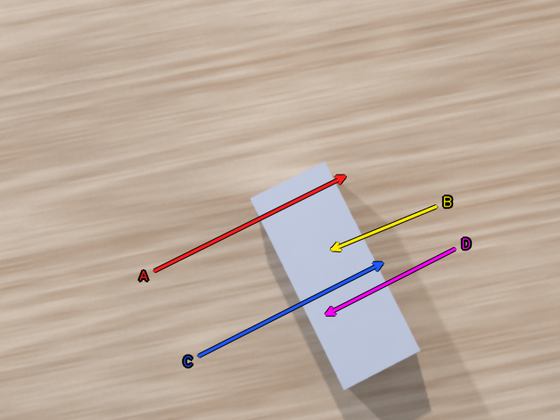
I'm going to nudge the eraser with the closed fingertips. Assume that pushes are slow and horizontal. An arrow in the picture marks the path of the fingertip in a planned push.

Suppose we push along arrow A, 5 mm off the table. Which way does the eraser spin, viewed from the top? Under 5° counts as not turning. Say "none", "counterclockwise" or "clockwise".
clockwise

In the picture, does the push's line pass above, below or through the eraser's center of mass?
Above it

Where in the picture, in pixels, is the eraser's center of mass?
(333, 273)

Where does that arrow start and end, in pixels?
From (154, 270) to (344, 176)
